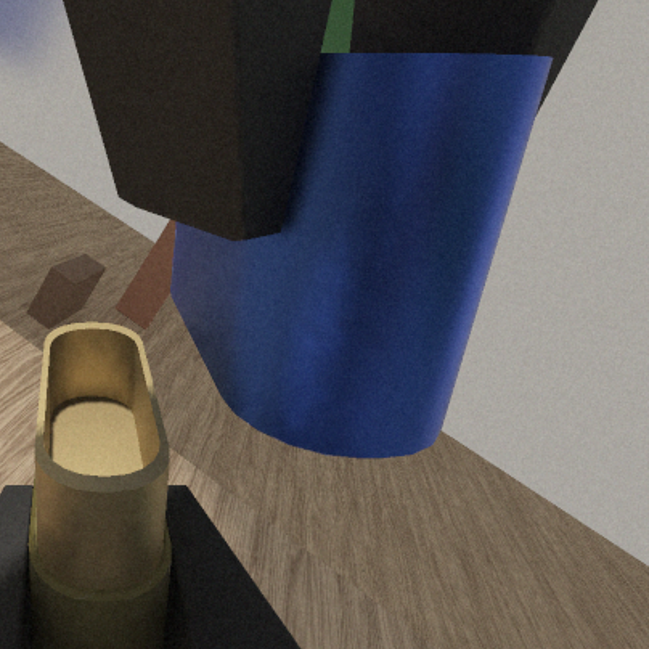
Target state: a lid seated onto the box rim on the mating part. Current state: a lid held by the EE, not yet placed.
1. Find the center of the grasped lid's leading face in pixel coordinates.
x=274, y=340
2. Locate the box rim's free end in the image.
x=97, y=386
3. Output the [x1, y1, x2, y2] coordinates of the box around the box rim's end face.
[35, 322, 169, 491]
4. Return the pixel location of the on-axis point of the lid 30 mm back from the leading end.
x=317, y=76
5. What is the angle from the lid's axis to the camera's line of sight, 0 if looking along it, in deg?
66°
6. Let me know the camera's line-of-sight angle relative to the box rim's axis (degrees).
58°
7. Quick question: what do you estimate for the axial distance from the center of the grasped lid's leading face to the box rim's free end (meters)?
0.0099 m
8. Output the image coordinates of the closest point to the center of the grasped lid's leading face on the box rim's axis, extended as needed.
x=98, y=320
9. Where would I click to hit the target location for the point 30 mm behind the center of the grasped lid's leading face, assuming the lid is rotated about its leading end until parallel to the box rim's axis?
x=314, y=76
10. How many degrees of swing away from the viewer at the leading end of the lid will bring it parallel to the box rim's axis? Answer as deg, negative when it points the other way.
1
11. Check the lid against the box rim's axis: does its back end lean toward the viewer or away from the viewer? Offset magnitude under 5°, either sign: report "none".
none
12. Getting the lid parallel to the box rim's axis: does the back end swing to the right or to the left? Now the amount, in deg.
Left, 1°
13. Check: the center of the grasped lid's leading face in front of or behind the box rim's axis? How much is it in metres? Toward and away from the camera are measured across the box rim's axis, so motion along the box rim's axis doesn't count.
In front, 0.0006 m
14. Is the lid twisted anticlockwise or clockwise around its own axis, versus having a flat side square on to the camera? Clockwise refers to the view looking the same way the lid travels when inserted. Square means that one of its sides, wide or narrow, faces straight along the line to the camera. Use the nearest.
Anticlockwise
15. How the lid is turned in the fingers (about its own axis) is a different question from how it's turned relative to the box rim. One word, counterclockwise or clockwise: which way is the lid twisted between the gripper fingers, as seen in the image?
clockwise
